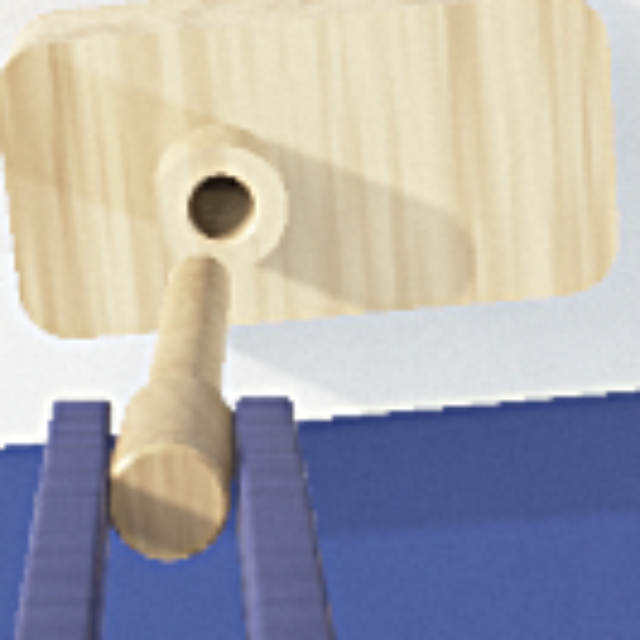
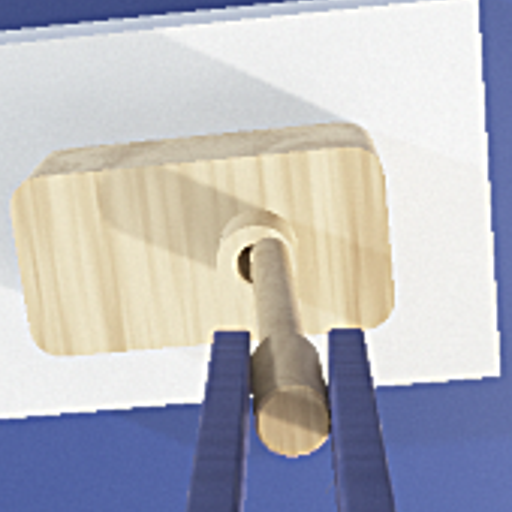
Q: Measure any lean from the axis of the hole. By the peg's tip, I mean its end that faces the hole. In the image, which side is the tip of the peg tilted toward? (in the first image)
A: Right
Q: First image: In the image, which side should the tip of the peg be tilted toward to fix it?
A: Left
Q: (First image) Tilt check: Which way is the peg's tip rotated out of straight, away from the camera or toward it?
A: The tip is rotated 2° away from the camera.
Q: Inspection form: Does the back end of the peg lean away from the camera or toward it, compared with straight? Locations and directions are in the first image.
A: The back end leans 2° toward the camera.
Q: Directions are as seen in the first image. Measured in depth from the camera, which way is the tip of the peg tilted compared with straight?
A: Away from the camera
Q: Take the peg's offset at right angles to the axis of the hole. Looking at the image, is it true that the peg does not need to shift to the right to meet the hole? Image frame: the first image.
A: No
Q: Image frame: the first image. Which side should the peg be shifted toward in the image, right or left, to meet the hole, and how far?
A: Right, 3 mm
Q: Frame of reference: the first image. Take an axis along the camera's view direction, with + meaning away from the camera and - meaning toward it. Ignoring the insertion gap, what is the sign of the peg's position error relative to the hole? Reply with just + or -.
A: +
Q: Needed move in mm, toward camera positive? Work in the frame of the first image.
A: 5 mm
